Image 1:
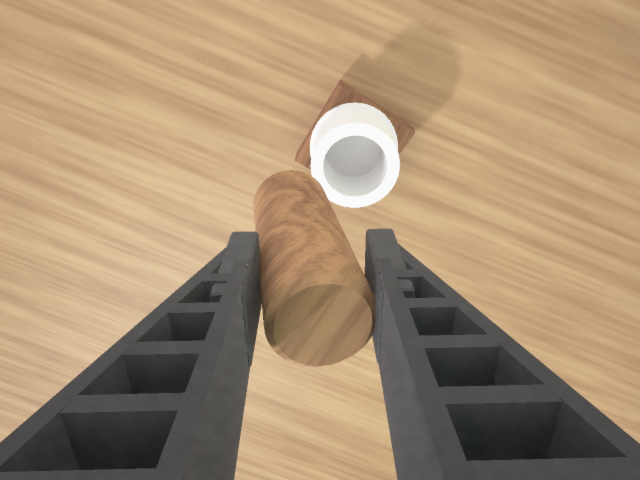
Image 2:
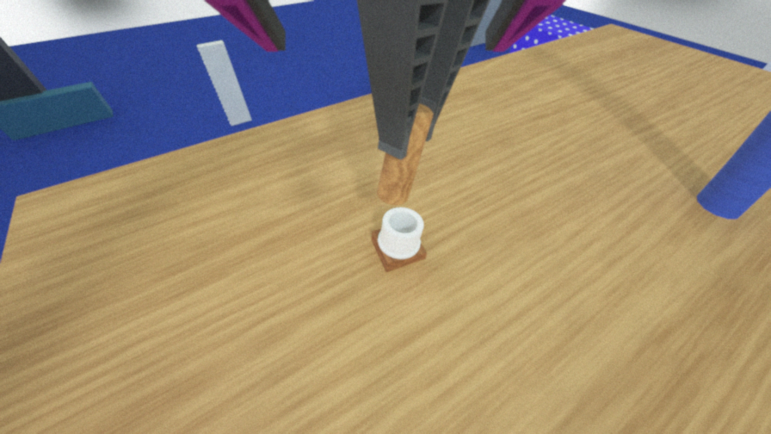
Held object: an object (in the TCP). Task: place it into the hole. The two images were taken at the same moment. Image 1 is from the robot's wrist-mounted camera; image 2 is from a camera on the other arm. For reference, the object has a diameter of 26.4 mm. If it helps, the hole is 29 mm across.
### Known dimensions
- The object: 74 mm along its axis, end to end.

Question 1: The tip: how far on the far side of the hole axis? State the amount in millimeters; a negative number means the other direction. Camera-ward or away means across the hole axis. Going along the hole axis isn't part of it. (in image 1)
-1.3
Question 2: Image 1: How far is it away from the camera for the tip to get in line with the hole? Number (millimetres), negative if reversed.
+1.3
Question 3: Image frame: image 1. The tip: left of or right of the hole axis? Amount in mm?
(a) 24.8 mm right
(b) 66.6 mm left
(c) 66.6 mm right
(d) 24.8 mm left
d
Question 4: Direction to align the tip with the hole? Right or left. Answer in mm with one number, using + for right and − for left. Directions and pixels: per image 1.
+24.8
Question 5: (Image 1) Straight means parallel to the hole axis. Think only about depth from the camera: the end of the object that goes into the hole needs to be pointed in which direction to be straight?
Toward the camera
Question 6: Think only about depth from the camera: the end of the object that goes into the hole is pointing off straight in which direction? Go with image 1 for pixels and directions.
Away from the camera
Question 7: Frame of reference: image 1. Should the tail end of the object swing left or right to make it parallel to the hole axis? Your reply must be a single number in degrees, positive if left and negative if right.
+11
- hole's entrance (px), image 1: (355, 167)
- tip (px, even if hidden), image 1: (289, 203)
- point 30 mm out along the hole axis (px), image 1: (356, 192)
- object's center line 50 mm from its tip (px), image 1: (309, 273)
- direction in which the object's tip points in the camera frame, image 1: [-0.16, -0.44, 0.88]
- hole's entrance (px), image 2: (403, 222)
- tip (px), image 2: (392, 197)
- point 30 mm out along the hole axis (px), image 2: (408, 200)
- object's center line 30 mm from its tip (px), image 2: (400, 164)
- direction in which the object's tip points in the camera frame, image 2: [-0.20, 0.79, 0.58]
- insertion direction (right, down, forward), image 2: [-0.11, 0.68, 0.72]
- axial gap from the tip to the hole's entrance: 48.5 mm
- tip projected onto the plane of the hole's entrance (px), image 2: (385, 235)
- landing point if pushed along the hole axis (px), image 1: (300, 159)
